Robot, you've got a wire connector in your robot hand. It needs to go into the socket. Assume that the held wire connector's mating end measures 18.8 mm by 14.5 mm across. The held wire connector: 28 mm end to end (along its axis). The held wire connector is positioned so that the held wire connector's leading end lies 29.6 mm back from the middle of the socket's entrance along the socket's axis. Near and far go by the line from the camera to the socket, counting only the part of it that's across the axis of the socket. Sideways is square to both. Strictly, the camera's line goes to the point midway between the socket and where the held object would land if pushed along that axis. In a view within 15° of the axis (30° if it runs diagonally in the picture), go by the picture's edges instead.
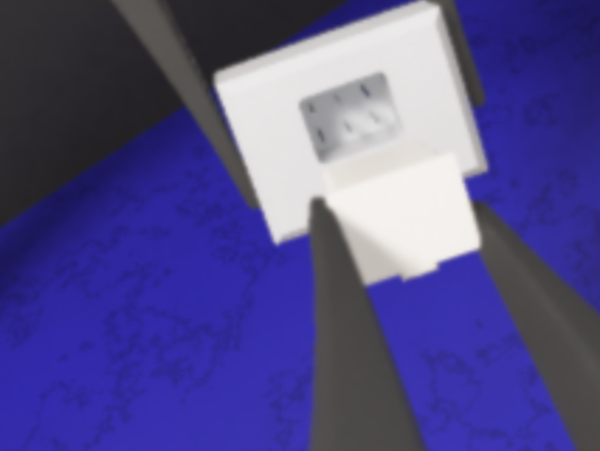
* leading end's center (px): (383, 192)
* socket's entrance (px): (351, 118)
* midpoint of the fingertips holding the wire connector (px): (396, 208)
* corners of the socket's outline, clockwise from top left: (296, 100), (384, 69), (405, 136), (319, 166)
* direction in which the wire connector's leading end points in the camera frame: [0.14, -0.21, 0.97]
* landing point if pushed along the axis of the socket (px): (360, 149)
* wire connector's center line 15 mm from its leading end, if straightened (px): (398, 220)

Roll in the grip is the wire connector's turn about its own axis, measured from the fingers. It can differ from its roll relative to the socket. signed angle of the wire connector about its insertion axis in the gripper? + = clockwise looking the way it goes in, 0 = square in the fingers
-21°

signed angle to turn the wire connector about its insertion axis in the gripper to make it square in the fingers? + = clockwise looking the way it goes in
+21°

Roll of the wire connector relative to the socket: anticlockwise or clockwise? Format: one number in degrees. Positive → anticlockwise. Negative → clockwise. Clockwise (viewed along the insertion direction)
-1

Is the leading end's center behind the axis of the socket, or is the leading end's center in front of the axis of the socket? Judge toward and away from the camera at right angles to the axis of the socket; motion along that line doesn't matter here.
behind

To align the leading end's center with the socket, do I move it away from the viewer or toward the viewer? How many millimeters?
toward, 6.7 mm

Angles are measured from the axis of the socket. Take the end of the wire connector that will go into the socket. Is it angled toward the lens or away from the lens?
Away from the lens
